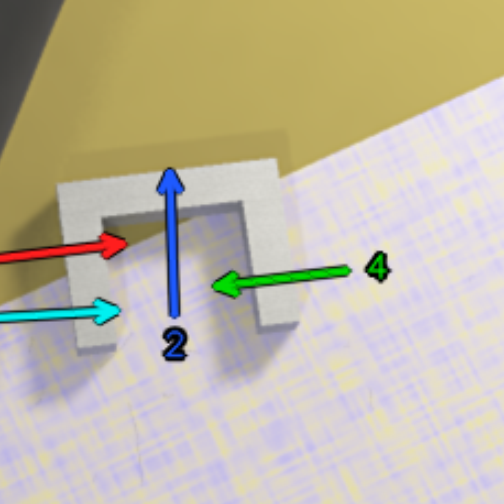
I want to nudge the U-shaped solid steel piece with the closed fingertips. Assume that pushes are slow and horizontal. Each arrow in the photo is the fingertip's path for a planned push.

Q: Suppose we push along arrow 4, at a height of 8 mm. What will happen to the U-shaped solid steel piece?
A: It slides, and turns clockwise by about 20° (seen from above).
